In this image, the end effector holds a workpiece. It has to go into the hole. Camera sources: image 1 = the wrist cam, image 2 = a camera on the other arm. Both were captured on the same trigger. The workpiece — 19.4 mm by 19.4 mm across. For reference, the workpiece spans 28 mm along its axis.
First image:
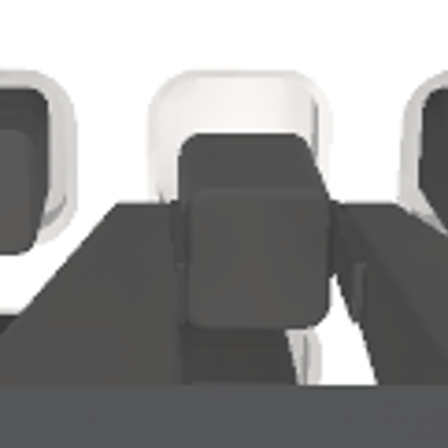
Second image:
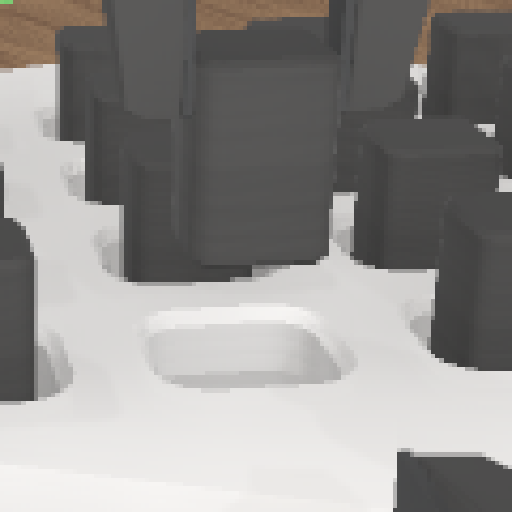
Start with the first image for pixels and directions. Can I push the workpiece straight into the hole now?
Yes. It's lined up and straight, so guide it straight in.
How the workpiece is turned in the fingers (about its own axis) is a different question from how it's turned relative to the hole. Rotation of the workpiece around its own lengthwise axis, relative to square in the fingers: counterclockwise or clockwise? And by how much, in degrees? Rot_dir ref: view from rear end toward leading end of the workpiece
0 degrees
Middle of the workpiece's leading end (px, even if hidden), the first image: (243, 194)
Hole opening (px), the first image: (238, 160)
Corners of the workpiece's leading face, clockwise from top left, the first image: (184, 137), (304, 137), (300, 249), (184, 249)
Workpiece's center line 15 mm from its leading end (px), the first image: (250, 227)
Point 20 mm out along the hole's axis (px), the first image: (247, 199)
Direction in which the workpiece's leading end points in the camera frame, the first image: [0.00, -0.33, 0.95]
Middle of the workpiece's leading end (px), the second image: (247, 245)
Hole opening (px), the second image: (242, 344)
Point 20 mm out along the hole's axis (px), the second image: (249, 212)
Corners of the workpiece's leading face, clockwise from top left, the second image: (173, 228), (291, 222), (325, 263), (199, 270)
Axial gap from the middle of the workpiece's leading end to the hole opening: 0.0148 m
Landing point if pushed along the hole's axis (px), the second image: (242, 342)
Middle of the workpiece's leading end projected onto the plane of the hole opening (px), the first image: (237, 165)
